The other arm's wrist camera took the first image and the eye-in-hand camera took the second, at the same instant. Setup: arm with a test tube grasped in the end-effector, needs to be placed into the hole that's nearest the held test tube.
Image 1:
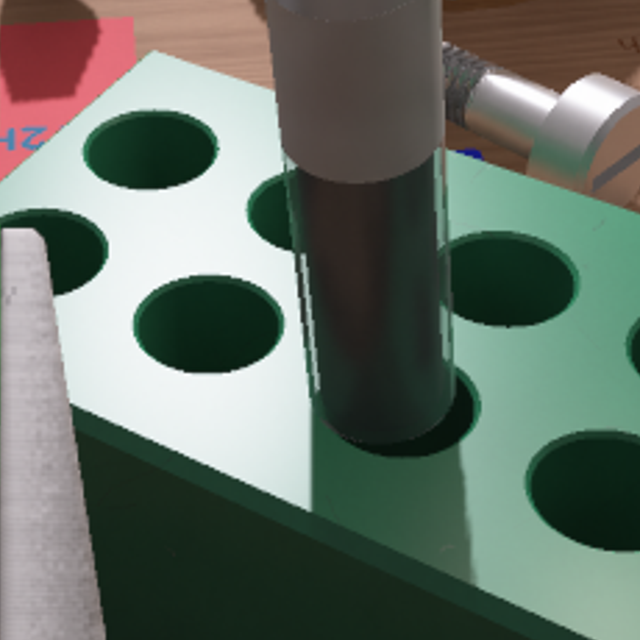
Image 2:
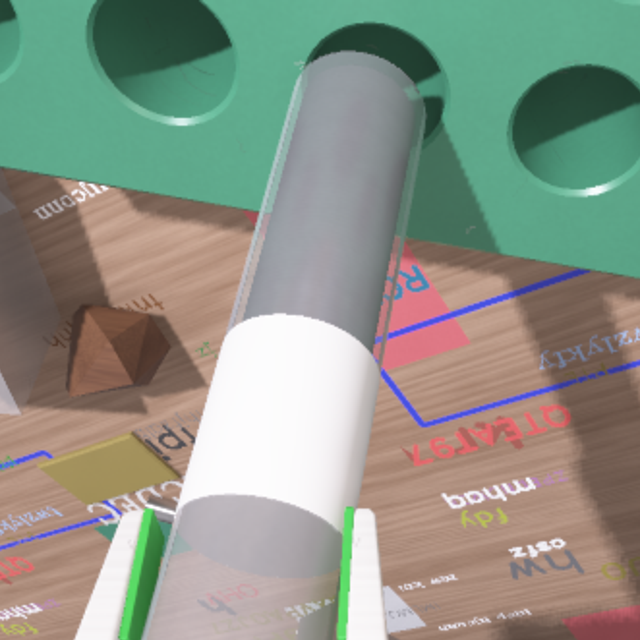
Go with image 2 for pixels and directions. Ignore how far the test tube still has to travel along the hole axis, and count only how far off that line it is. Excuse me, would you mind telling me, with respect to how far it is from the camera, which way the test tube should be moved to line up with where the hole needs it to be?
Nearer the camera
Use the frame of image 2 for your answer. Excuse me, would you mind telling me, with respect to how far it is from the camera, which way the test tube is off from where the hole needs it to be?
Too far from the camera
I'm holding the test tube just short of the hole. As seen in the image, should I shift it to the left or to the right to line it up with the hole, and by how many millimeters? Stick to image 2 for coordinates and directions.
To the right, 1.6 mm
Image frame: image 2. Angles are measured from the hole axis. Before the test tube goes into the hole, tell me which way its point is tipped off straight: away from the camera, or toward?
Toward
